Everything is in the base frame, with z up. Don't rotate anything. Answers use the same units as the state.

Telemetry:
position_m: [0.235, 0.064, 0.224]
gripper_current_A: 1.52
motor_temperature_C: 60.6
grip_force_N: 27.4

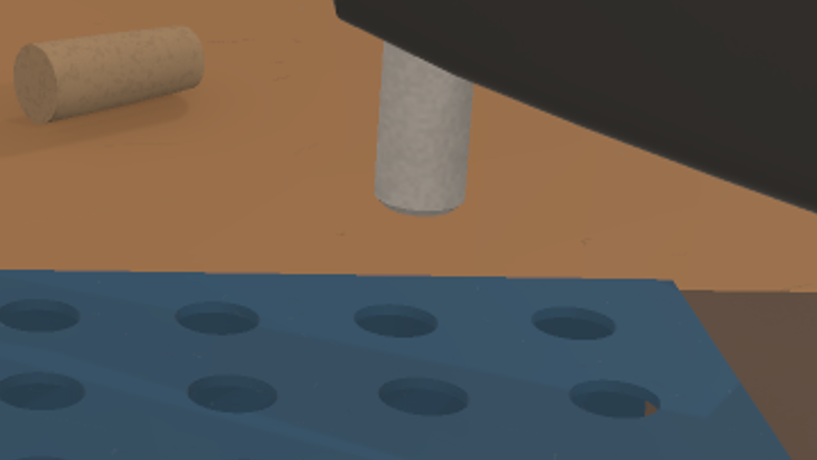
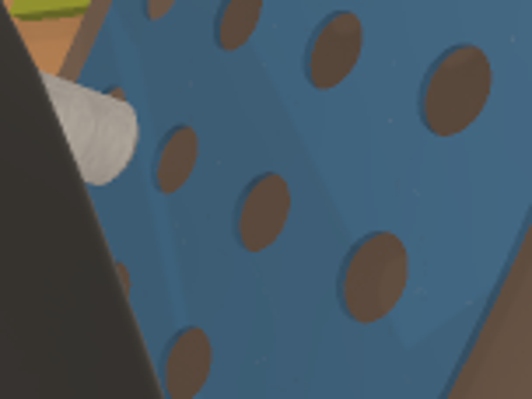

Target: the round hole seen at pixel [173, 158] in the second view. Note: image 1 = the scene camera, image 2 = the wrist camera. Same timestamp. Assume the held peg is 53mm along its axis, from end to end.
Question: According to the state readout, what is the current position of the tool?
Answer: [0.235, 0.064, 0.224]
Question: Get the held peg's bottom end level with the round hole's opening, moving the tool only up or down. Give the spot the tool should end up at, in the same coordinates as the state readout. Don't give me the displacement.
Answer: [0.235, 0.064, 0.198]
